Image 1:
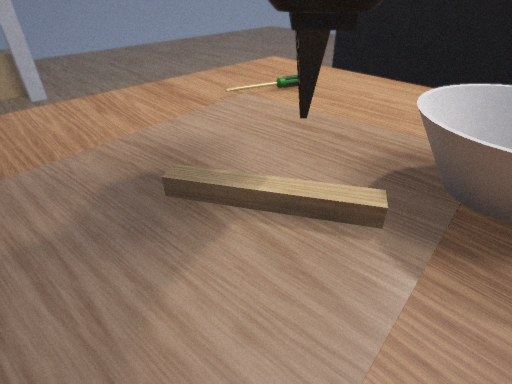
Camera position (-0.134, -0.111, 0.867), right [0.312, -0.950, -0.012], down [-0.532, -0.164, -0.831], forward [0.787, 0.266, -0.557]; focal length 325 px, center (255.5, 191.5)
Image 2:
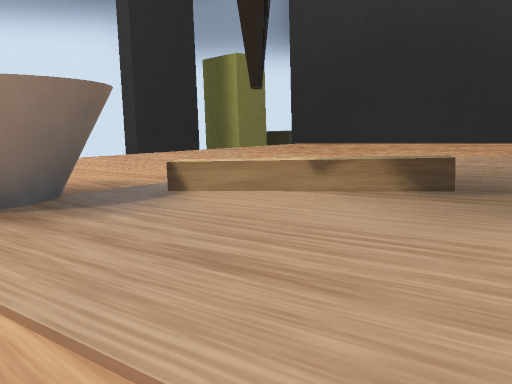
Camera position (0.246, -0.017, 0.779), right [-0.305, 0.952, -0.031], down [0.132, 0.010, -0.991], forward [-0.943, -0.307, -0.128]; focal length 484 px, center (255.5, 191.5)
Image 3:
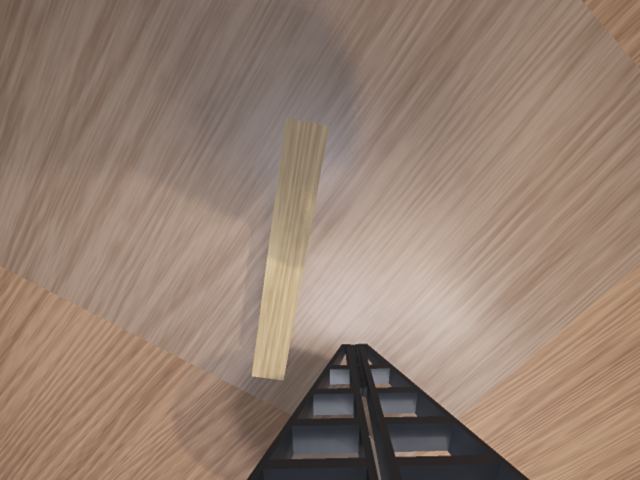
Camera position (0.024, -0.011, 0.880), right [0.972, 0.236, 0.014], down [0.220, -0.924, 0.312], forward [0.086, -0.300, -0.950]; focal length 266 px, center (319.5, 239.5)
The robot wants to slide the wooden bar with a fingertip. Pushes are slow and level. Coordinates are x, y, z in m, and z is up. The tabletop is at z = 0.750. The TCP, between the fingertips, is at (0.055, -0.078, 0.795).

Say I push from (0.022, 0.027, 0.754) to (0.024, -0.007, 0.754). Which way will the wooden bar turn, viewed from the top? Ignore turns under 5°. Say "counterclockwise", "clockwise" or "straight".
straight
